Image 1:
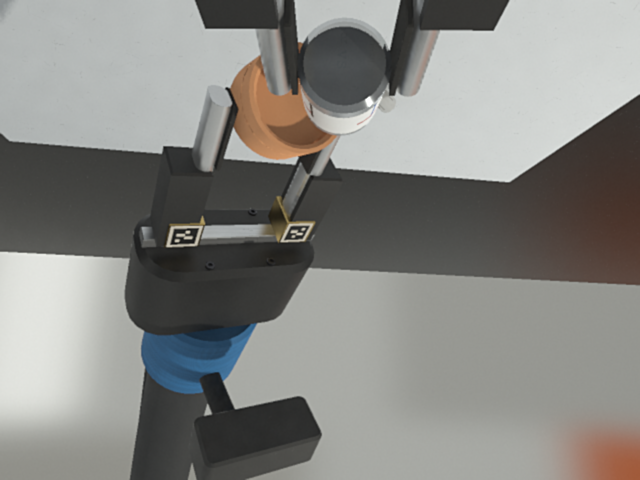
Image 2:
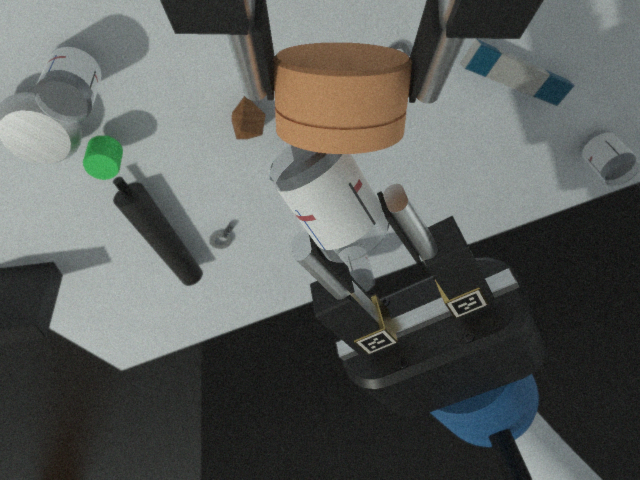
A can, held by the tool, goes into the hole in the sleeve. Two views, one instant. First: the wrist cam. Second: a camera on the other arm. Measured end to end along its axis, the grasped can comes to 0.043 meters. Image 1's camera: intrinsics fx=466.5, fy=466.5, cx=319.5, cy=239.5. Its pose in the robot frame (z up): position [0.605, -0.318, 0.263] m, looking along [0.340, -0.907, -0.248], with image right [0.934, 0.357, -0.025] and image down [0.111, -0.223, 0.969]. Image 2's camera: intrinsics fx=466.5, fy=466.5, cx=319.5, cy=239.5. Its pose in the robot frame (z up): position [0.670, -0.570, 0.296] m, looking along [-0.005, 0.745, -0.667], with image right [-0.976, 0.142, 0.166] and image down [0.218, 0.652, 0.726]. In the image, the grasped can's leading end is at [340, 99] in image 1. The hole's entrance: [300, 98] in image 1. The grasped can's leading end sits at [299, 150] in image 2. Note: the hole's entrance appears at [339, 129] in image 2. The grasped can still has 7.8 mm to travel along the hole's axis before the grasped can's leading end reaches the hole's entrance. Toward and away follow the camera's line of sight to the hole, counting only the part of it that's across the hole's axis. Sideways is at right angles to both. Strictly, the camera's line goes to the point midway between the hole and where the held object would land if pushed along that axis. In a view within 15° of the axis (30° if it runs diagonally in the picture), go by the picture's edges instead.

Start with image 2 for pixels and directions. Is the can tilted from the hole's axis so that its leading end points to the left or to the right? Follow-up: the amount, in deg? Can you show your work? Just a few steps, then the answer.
Leading end at [299, 150]
30 mm back along its center line: [342, 214]
If it were straight, that would be at [300, 223]
The difference has a component of 41.1 px to the right
At about 2.61 px/mm, that's 41.1 / 2.61 = 15.7 mm
Its rear end leans asin(15.7 / 30) = 32° that way, so its leading end points to the left
Answer: left, 32°
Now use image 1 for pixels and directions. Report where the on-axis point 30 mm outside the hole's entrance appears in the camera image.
[342, 78]
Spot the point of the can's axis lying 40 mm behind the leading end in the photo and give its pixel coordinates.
[344, 67]
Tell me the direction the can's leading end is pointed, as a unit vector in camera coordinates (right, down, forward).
[0.01, -0.05, 1.00]
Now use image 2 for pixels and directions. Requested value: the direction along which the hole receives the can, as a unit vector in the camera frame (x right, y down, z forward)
[0.01, -0.84, -0.55]
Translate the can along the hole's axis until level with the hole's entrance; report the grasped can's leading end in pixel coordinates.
[299, 129]
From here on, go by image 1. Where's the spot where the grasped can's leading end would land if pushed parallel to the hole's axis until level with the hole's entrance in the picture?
[330, 103]
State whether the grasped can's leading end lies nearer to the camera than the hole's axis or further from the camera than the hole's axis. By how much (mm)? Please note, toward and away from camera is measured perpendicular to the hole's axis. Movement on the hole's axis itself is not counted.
further, 12.1 mm
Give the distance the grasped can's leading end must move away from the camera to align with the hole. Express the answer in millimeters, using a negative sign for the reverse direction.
-12.1
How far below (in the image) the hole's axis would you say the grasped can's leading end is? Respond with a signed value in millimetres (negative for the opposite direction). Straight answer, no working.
6.4
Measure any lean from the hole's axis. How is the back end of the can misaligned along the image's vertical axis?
Tilted up
